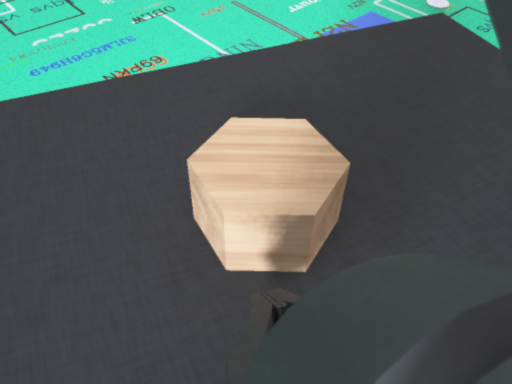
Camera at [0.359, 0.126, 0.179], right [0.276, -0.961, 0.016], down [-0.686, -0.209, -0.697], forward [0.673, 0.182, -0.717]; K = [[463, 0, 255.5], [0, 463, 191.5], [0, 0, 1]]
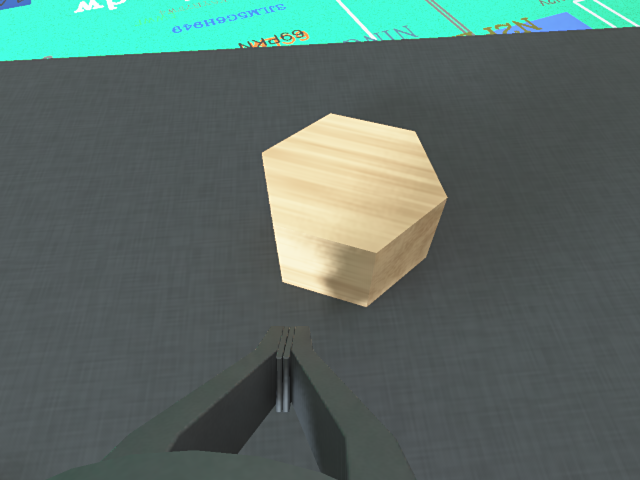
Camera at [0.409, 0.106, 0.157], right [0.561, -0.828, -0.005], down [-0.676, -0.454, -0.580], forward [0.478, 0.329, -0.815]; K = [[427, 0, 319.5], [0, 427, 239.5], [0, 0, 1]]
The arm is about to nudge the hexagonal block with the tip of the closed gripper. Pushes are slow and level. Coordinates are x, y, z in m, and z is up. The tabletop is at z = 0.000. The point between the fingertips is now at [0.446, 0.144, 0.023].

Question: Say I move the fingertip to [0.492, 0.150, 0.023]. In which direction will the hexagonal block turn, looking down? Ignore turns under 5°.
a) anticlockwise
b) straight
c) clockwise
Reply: a

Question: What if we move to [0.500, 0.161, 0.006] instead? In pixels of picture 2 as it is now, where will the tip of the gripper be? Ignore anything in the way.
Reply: [334, 242]

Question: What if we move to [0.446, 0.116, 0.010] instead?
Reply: [361, 410]

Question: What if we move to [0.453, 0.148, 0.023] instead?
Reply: [292, 324]

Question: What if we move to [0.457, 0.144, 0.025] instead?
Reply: [309, 321]

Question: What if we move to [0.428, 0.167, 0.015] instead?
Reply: [205, 364]
